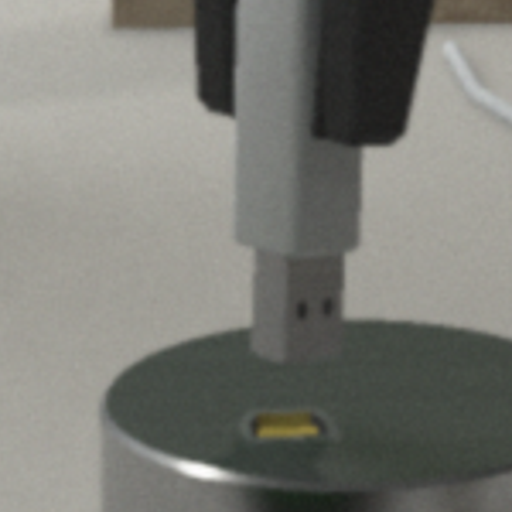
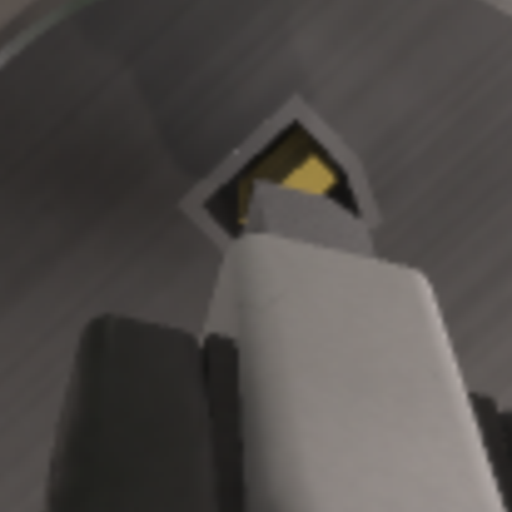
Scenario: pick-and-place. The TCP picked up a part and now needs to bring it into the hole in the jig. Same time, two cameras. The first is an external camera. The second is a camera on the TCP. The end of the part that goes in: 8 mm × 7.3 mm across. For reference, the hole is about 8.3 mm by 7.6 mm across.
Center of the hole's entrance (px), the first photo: [287, 424]
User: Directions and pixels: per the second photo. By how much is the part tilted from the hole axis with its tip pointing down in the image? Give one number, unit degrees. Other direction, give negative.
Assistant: -7
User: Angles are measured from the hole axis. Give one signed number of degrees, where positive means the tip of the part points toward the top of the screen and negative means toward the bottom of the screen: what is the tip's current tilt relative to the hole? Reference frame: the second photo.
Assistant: 7
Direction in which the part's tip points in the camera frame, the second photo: [-0.03, -0.42, 0.91]
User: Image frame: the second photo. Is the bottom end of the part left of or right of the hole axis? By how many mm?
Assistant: 0 mm
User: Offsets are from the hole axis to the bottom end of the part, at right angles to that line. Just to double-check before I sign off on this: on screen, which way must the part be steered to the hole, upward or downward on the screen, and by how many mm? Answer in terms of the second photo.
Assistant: Upward, 1 mm
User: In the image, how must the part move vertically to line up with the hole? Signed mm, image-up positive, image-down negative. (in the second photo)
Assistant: +1 mm
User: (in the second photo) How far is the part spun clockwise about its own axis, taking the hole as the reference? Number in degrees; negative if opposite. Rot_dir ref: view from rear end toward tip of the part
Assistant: -32
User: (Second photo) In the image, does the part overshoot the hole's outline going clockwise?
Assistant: No.
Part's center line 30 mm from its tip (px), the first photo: [300, 81]
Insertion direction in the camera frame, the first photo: [0.03, 0.93, 0.36]
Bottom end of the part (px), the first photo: [292, 354]
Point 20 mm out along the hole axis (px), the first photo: [286, 250]
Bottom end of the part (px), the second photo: [296, 251]
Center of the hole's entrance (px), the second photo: [288, 203]
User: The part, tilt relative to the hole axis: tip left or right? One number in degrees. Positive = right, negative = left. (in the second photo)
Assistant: -3
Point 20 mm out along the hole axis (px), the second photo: [298, 283]
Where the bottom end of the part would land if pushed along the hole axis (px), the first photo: [292, 421]
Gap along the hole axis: 8 mm
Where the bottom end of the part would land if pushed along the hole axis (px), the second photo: [292, 222]
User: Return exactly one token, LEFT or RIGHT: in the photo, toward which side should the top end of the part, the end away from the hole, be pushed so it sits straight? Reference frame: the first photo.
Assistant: LEFT
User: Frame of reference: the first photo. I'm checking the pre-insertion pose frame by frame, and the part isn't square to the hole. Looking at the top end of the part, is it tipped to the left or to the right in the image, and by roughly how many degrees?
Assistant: To the right, about 2°
